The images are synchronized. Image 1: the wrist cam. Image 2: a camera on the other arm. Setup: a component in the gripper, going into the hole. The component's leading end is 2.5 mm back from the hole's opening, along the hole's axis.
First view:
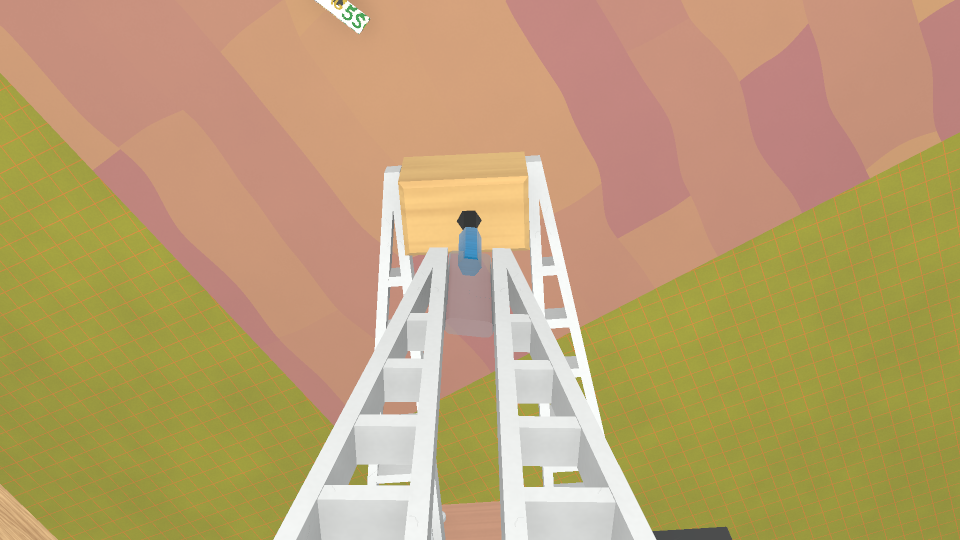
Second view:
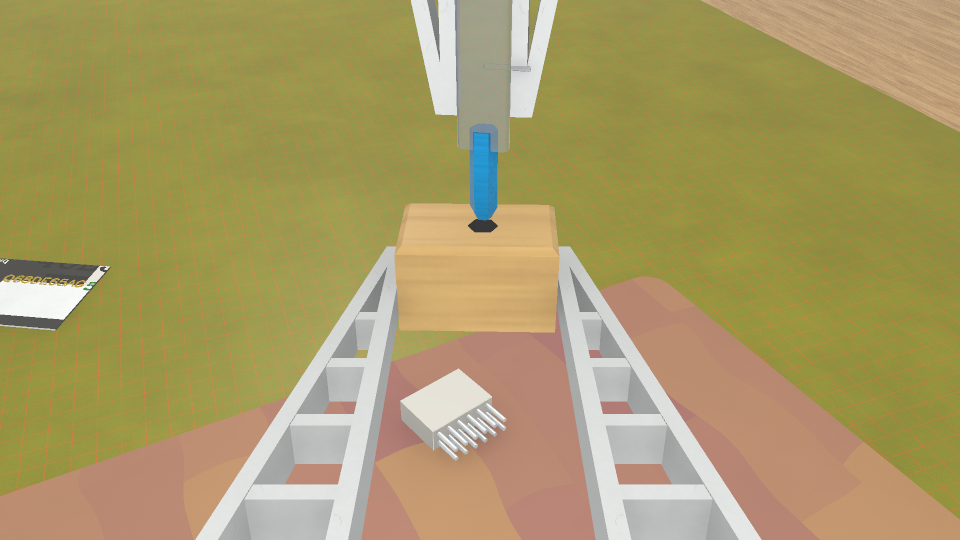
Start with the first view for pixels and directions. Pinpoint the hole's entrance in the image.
(469,220)
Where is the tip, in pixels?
(470,232)
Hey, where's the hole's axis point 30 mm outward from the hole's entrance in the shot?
(468,291)
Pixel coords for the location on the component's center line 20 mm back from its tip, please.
(469,278)
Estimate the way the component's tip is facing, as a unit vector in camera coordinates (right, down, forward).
[0.00, -0.46, 0.89]
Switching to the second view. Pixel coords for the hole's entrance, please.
(482,225)
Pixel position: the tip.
(483,216)
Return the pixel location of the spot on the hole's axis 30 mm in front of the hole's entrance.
(482,46)
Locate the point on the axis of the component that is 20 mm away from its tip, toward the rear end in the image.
(483,99)
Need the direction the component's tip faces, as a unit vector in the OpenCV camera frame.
[0.00, 0.84, 0.54]
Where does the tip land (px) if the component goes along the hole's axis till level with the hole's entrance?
(483,230)
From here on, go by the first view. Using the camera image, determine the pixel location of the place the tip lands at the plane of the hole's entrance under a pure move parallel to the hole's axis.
(470,227)
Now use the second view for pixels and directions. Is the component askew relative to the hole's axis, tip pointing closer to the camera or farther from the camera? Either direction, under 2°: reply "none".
none
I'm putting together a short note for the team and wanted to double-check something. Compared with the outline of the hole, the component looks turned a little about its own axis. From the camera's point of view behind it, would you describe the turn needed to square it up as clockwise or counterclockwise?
Counterclockwise
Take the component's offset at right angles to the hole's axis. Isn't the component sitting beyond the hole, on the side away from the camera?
No
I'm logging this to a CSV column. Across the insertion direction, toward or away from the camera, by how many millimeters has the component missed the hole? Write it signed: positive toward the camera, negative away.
1.4
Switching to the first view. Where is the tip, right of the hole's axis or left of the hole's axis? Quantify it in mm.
0.2 mm right
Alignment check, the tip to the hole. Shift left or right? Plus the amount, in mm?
0.2 mm left
